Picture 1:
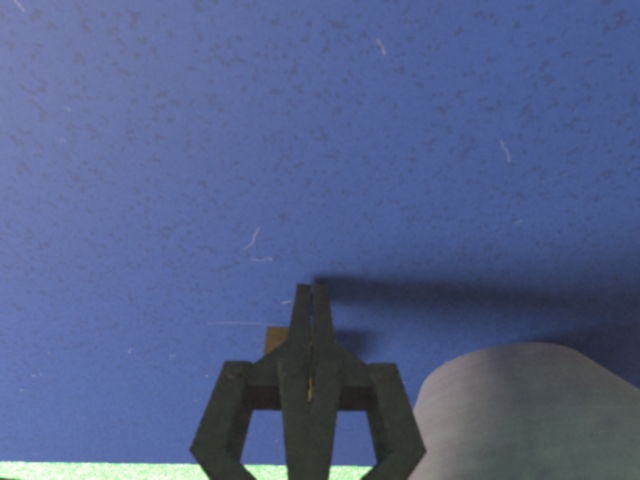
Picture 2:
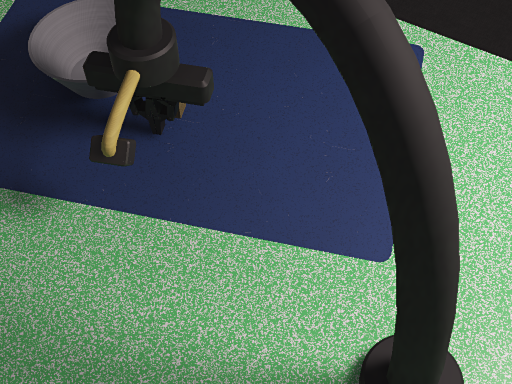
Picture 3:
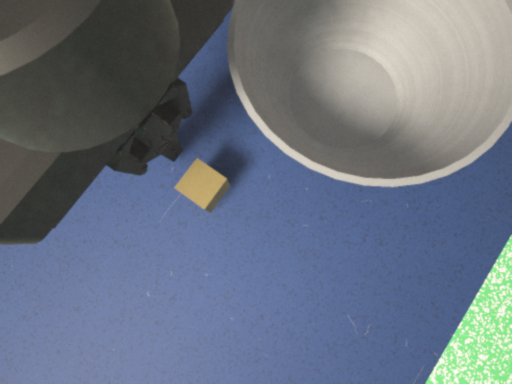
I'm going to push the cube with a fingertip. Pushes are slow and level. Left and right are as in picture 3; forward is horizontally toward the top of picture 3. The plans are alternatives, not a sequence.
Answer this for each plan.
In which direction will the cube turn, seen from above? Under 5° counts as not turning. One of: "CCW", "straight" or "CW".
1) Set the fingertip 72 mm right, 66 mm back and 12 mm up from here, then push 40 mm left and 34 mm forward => straight
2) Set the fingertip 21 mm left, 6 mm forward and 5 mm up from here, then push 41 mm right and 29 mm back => straight
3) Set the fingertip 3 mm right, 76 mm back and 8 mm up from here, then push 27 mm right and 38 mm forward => CCW
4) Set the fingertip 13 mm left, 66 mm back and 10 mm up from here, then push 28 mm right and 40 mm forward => CW
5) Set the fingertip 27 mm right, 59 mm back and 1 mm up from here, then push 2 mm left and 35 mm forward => CCW
